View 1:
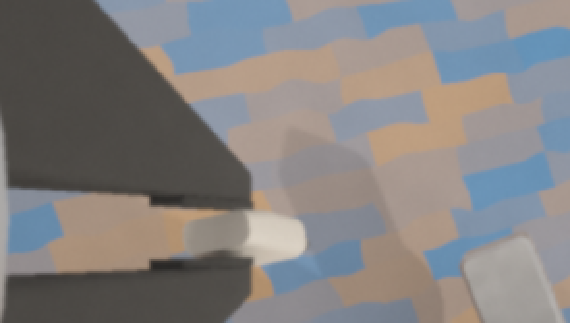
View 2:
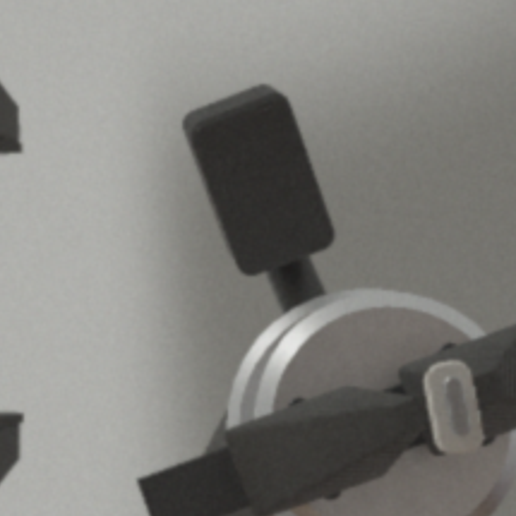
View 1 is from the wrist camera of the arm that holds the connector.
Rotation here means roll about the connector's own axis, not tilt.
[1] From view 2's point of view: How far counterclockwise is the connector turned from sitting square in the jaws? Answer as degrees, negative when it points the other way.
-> -11
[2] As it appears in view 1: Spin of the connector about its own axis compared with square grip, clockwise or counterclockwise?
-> counterclockwise
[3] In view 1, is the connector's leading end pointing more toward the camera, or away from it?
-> away
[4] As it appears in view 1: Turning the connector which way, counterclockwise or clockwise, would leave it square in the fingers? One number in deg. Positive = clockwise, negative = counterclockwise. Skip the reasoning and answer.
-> 11
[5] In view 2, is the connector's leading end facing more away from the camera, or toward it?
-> toward
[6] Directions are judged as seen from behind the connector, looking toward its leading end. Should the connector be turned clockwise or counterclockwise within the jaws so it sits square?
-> clockwise
